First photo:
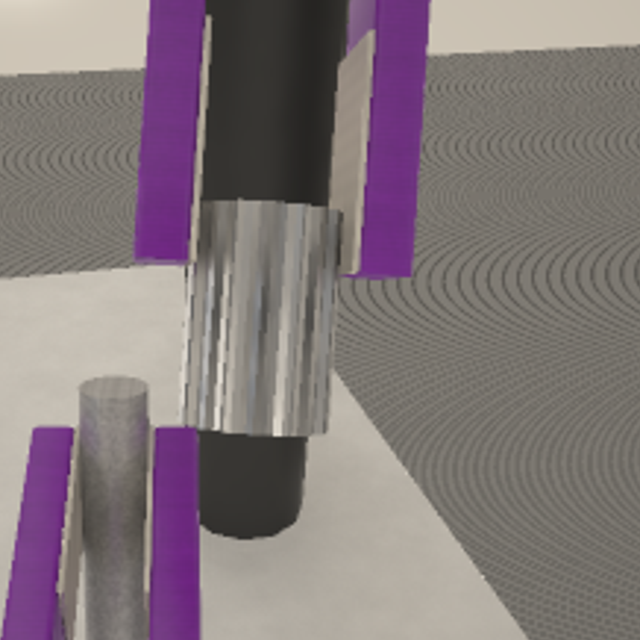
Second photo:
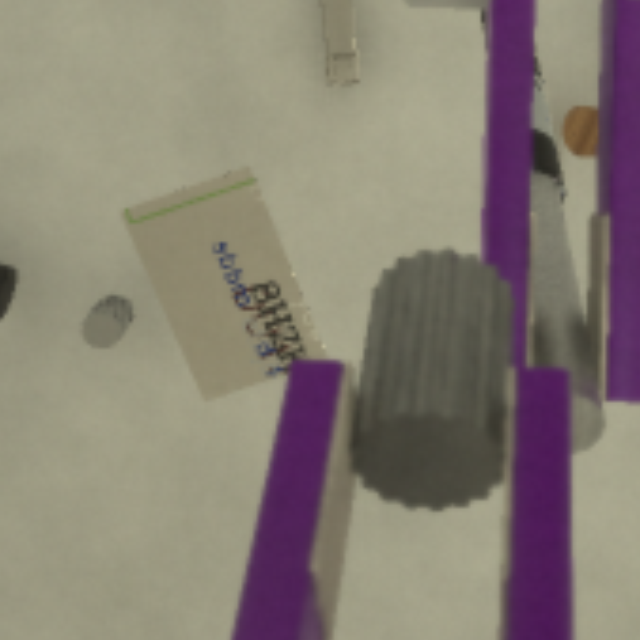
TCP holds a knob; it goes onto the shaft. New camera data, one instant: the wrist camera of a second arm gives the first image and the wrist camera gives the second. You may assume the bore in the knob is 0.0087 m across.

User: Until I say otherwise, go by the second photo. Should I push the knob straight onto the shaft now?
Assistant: Not yet. Tilt the knob's rear end 5.6° right and 13.3° toward the camera, pivoting on its leading end. Shift the knob 12.8 mm right and 20.0 mm away from the camera. Then slide it straight on.
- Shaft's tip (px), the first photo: (113, 386)
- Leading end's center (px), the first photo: (252, 425)
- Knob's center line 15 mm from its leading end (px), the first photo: (262, 277)
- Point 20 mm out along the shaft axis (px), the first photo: (110, 221)
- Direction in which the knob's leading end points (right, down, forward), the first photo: [-0.07, 1.00, 0.01]
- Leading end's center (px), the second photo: (443, 300)
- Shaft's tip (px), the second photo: (569, 425)
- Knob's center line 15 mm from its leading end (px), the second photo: (433, 407)
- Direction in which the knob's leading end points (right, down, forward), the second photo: [0.02, -0.66, 0.75]
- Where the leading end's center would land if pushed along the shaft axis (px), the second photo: (443, 290)
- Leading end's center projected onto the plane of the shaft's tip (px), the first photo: (252, 444)
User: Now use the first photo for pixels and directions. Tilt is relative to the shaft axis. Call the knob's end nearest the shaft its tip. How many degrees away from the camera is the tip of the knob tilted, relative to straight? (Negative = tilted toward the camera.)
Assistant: -13.9°
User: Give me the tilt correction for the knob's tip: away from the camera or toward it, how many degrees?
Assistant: Away from the camera, 13.9°
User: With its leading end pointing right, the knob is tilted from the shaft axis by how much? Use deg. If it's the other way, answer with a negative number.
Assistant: -3.8
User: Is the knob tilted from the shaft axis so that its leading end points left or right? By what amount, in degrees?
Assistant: 3.8° left
